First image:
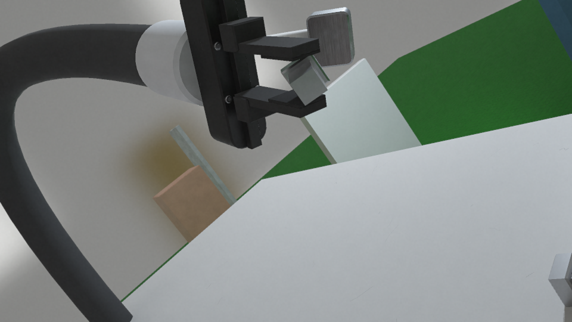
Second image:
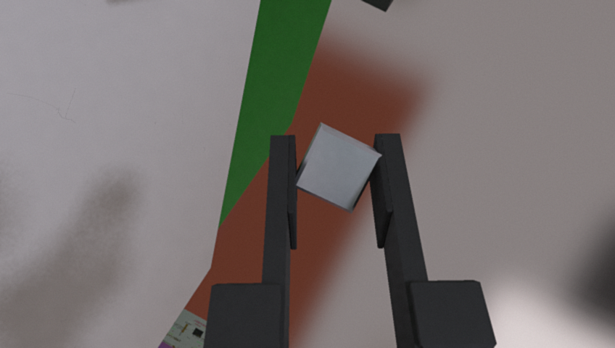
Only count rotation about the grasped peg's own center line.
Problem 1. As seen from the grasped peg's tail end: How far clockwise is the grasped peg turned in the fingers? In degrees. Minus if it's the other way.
26.8
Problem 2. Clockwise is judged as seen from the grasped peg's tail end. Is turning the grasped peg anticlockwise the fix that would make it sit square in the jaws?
Yes
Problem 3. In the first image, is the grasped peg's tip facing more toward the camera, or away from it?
Toward
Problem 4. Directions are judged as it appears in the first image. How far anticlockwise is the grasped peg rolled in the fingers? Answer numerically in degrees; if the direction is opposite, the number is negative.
26.8
